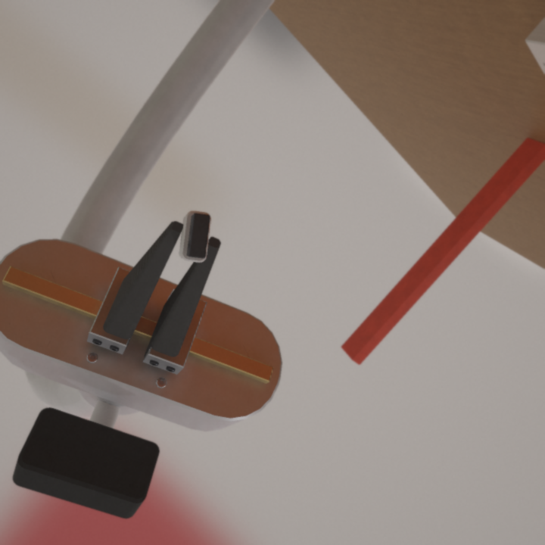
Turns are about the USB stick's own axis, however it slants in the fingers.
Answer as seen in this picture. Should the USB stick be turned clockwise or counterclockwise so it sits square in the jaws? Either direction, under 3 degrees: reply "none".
clockwise
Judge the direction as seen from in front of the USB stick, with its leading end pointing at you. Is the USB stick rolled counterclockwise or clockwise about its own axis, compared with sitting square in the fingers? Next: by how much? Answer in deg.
15.6 degrees counterclockwise
